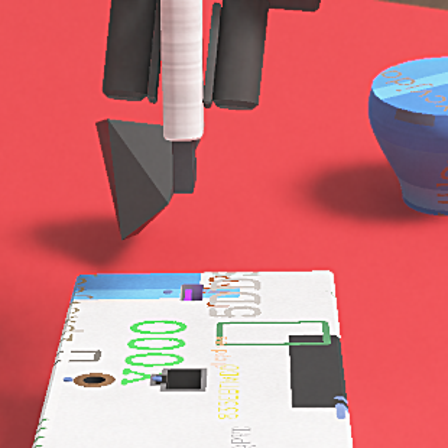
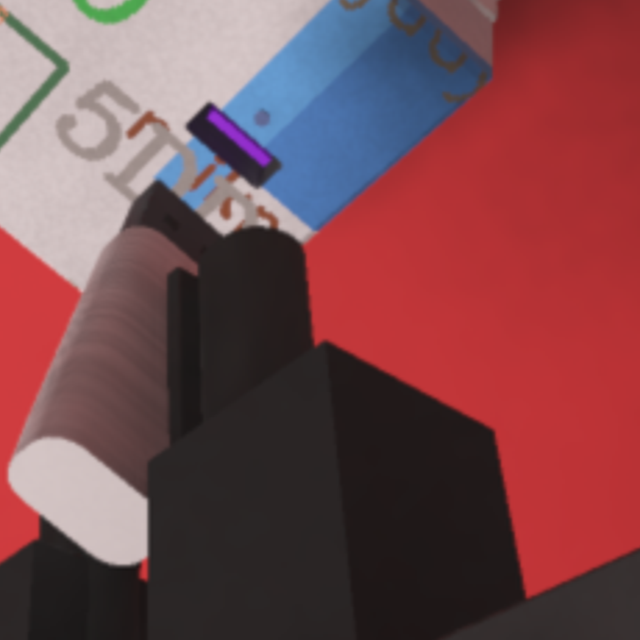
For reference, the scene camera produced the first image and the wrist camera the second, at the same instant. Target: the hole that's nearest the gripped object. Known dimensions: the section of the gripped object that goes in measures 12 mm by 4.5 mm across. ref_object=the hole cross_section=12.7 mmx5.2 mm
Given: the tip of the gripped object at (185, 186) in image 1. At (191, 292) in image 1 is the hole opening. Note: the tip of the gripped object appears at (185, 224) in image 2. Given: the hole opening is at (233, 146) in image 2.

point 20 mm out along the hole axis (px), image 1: (190, 207)
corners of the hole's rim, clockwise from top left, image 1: (181, 284), (203, 284), (202, 300), (179, 301)
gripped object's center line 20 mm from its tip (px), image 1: (183, 97)
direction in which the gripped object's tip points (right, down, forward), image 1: [0.05, 0.94, 0.35]
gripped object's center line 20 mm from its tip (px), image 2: (150, 324)
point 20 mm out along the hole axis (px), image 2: (207, 223)
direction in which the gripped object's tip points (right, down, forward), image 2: [0.23, -0.55, 0.80]
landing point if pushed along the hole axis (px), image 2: (221, 125)
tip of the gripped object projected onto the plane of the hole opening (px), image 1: (186, 296)
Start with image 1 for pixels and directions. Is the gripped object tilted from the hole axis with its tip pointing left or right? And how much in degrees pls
0 degrees
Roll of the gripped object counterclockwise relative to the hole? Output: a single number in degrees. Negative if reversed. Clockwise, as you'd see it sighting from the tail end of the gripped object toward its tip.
-2
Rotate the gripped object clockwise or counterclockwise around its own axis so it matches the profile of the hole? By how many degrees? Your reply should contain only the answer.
counterclockwise, 2 degrees
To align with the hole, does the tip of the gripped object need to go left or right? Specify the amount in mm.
right, 1.1 mm
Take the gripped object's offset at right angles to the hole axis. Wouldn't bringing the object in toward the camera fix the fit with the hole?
No
